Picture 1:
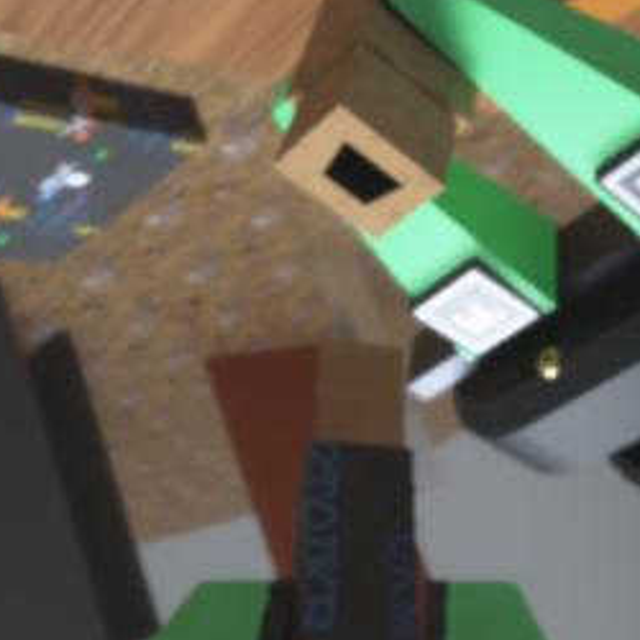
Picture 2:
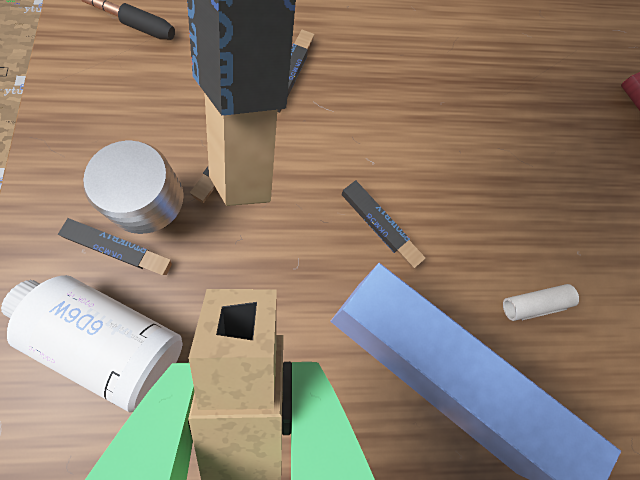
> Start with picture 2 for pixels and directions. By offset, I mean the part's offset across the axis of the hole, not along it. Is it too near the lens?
Yes
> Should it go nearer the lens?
No
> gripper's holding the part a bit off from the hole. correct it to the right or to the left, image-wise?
to the left
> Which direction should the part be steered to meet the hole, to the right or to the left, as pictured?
It should be steered to the left.
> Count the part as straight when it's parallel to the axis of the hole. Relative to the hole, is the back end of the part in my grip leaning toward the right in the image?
Yes
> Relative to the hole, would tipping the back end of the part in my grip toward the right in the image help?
No
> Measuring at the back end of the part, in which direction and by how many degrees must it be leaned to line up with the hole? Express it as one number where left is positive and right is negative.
+3°
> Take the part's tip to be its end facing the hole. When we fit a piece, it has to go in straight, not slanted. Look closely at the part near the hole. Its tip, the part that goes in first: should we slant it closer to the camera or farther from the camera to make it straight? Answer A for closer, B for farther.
A
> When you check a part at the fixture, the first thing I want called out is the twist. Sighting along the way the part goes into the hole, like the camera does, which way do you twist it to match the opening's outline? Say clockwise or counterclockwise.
clockwise
